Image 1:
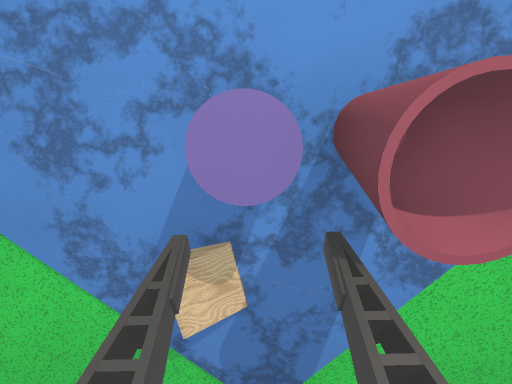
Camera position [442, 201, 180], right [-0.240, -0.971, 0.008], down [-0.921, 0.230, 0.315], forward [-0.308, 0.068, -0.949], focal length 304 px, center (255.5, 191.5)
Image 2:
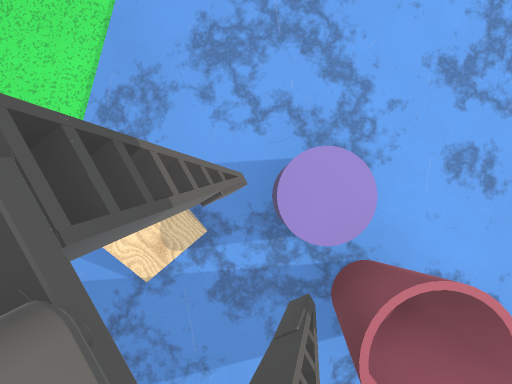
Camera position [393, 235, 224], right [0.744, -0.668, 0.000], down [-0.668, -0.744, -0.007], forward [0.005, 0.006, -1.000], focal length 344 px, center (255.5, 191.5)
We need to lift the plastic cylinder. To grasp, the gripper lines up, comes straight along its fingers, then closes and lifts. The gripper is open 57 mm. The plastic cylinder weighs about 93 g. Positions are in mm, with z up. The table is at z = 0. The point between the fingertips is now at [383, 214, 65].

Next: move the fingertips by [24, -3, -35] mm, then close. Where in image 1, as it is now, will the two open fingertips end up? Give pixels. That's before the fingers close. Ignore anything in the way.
[194, 167] and [307, 165]

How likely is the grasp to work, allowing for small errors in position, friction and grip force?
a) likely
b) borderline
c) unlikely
a

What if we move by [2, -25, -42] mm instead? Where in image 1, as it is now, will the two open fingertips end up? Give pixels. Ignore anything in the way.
[246, 194] and [350, 192]

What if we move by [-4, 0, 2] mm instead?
[190, 253] and [326, 250]
